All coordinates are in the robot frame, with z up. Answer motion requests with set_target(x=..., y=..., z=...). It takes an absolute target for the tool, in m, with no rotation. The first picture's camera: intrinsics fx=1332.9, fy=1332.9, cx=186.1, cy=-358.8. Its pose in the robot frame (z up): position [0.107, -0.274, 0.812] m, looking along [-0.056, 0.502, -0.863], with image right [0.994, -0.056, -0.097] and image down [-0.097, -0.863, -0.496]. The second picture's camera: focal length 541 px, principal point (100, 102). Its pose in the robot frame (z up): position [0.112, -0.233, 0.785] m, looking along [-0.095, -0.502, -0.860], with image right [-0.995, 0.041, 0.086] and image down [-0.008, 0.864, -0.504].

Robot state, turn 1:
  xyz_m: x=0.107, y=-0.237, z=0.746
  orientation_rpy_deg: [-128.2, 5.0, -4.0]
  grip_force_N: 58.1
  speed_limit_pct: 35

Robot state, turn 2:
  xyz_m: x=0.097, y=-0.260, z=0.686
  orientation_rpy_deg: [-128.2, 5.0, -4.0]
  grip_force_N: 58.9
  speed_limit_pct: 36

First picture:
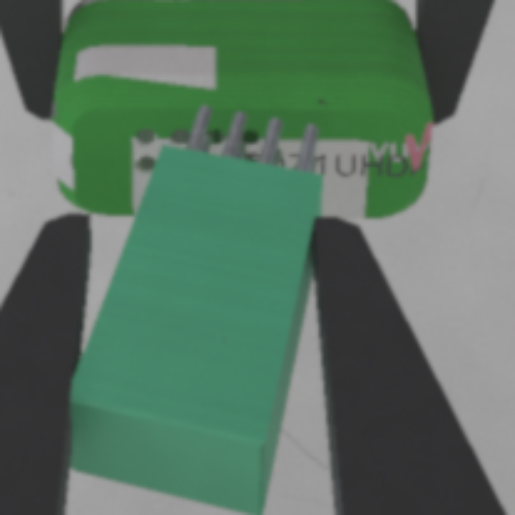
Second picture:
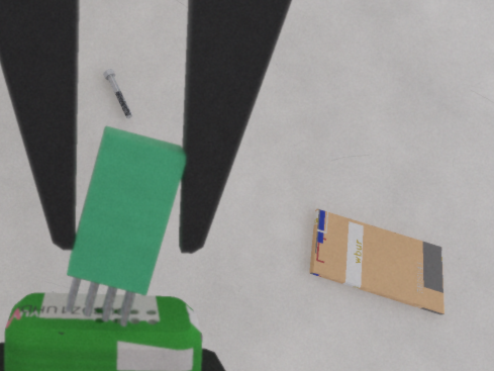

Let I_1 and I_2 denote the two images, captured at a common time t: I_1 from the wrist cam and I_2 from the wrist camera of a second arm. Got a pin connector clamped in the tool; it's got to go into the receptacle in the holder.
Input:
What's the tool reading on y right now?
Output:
-0.260
